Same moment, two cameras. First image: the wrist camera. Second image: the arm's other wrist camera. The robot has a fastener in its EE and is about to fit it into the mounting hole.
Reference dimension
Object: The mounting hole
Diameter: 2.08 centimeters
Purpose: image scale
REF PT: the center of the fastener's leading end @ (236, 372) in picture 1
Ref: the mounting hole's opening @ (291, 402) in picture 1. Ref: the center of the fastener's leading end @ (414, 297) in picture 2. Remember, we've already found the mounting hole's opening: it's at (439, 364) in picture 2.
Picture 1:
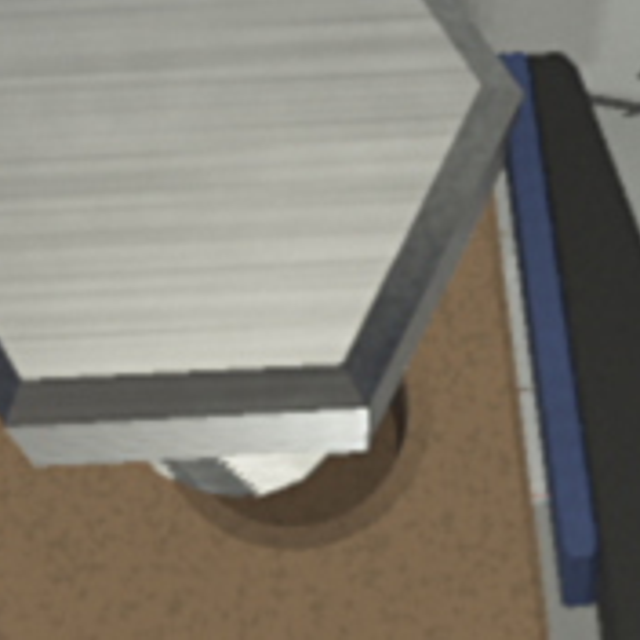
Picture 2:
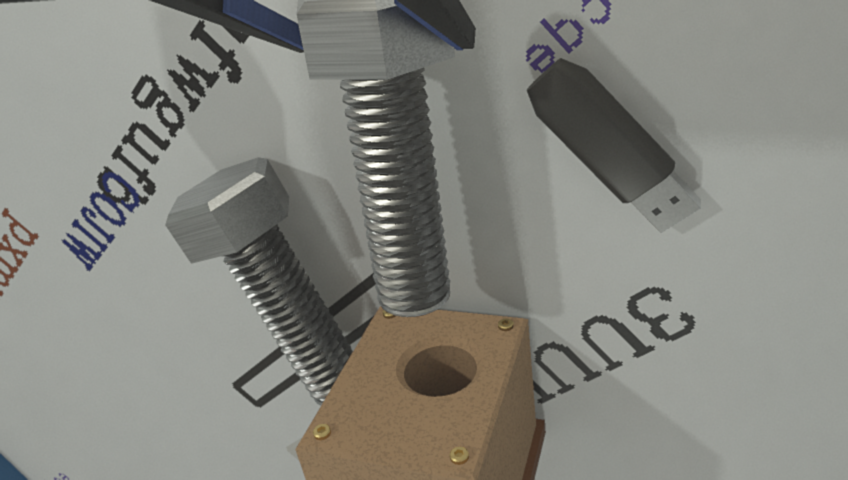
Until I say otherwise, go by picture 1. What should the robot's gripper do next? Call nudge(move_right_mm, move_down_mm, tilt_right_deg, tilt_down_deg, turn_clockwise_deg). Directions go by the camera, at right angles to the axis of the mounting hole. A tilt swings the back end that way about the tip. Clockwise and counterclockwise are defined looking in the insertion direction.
nudge(4.0, 0.1, 0, 3, 0)
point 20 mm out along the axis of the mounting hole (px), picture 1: (287, 377)
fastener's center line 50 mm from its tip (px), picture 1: (203, 230)
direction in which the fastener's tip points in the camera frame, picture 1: [0.03, 0.39, 0.92]
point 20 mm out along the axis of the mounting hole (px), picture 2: (429, 308)
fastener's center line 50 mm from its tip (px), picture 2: (388, 118)
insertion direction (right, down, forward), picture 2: [0.14, 0.84, 0.53]
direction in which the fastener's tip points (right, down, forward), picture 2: [0.12, 0.87, 0.48]
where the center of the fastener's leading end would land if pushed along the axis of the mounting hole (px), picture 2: (426, 361)
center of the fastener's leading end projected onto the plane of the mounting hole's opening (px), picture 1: (245, 401)
